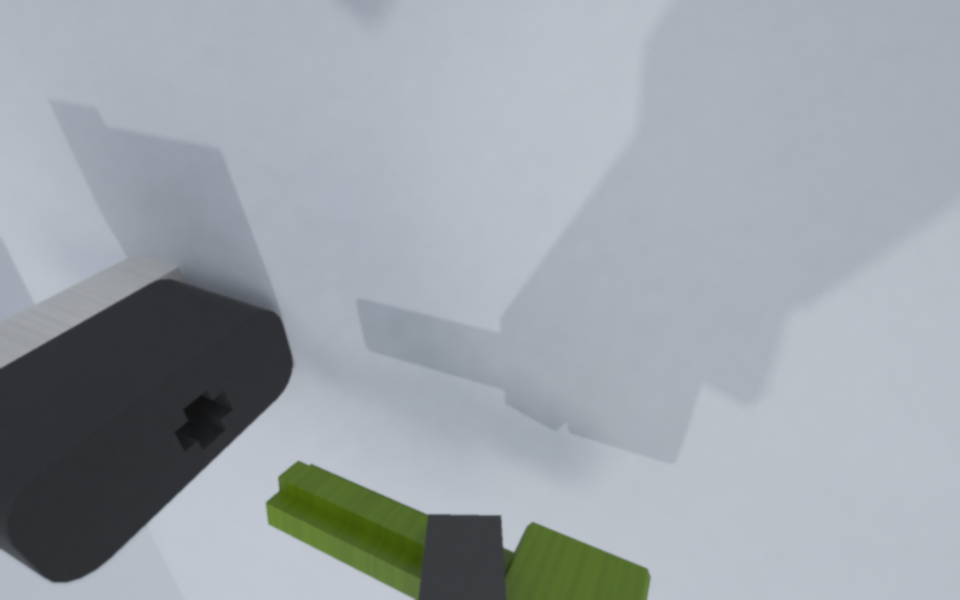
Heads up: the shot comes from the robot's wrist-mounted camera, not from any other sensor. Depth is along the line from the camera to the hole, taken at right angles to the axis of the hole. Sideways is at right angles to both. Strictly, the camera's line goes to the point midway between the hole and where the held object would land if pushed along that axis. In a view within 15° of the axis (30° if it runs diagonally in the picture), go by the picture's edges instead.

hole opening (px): x=205, y=420
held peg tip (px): x=287, y=491
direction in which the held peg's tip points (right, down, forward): [-0.90, -0.23, 0.36]
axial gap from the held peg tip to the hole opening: 34.5 mm
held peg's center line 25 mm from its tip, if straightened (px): x=365, y=527
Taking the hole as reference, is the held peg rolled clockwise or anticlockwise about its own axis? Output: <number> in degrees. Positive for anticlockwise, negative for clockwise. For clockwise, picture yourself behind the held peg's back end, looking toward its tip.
-13
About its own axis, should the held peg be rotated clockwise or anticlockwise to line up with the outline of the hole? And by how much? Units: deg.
13° anticlockwise
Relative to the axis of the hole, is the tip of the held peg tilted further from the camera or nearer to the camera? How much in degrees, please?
2° further
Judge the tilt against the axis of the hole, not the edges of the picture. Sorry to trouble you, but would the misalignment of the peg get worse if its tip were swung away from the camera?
Yes
